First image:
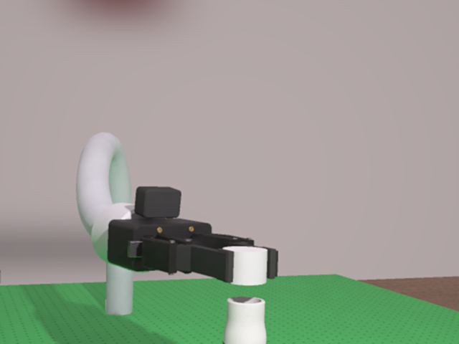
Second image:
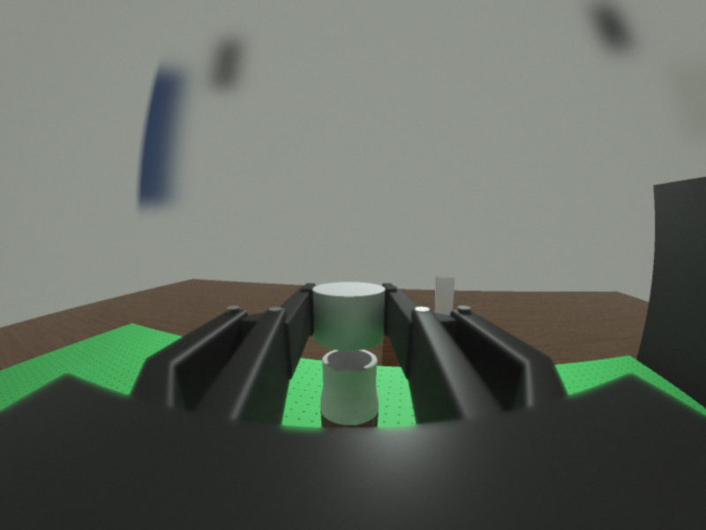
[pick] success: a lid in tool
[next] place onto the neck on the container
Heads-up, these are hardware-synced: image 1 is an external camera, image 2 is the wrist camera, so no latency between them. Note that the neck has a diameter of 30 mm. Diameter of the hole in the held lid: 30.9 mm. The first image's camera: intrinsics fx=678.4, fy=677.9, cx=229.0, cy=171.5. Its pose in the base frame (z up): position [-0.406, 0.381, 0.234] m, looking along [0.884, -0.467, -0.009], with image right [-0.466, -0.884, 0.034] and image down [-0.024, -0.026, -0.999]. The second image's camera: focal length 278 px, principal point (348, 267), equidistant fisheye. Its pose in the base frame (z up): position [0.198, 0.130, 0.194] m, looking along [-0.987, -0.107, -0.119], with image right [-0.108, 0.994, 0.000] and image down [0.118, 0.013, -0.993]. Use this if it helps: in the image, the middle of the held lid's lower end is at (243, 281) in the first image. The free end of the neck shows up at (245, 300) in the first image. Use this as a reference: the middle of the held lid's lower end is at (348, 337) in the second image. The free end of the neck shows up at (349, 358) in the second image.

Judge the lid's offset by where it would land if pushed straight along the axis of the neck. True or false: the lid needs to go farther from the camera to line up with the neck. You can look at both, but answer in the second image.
True
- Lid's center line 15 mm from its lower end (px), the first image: (244, 262)
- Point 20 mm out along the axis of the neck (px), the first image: (246, 275)
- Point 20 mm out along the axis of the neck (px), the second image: (349, 324)
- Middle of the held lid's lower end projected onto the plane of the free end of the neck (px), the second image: (348, 361)
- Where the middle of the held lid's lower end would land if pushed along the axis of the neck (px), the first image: (243, 299)
